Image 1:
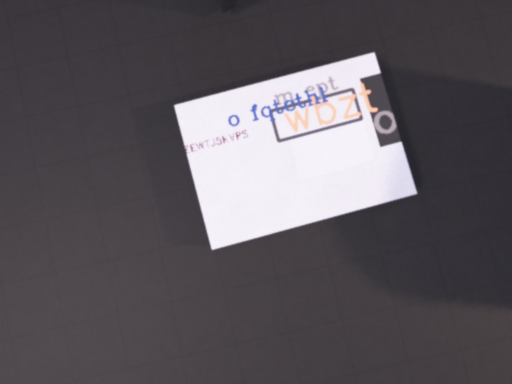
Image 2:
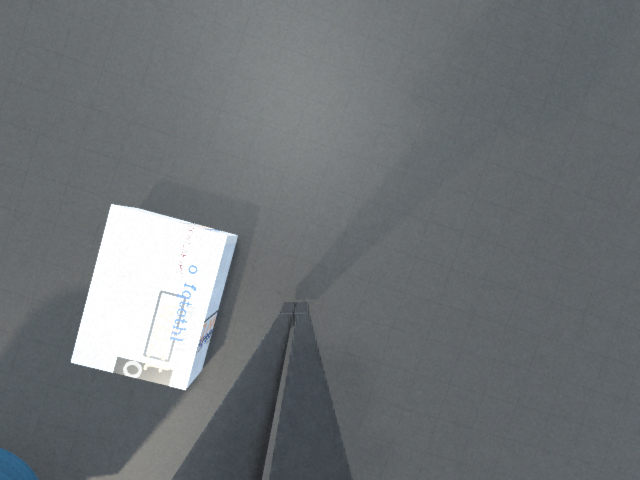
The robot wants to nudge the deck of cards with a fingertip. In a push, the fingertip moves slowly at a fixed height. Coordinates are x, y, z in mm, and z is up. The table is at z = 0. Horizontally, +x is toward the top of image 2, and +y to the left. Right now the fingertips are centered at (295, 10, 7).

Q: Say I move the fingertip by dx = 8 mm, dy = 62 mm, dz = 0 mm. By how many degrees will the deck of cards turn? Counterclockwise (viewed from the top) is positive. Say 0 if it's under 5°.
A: 0
